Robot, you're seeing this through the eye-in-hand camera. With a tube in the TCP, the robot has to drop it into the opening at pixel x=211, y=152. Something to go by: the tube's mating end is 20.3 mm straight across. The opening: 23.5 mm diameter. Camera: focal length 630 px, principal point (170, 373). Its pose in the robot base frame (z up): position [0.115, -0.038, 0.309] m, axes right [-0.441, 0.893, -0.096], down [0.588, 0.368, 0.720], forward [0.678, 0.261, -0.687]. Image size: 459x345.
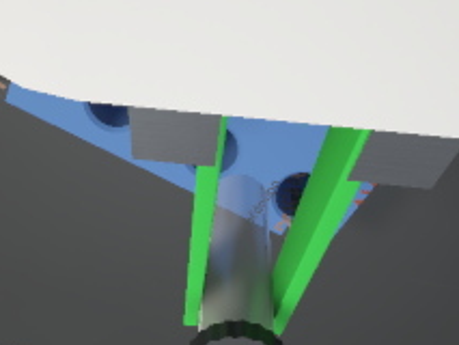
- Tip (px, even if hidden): (238, 200)
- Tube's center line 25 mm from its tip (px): (237, 238)
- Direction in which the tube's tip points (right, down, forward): [0.09, -0.68, 0.72]
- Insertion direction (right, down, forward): [0.10, -0.72, 0.69]
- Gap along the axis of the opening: 68.3 mm
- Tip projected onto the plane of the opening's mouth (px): (241, 114)
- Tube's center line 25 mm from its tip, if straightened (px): (236, 241)
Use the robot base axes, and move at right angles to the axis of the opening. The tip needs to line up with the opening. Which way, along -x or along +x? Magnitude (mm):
20.9 mm +x
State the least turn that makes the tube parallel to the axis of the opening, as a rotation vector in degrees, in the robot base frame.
[-1, 3, 0]
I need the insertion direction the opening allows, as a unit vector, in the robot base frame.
[0.00, 0.00, -1.00]
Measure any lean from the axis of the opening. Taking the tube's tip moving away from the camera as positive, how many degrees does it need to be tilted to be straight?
-3°
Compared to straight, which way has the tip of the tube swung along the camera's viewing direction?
Away from the camera
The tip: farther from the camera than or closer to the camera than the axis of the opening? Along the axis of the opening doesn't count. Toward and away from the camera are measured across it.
Closer
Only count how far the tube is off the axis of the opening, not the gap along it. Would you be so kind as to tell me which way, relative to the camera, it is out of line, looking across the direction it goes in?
Toward the camera
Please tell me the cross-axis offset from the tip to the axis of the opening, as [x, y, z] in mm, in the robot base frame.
[20.9, -3.0, 0.0]
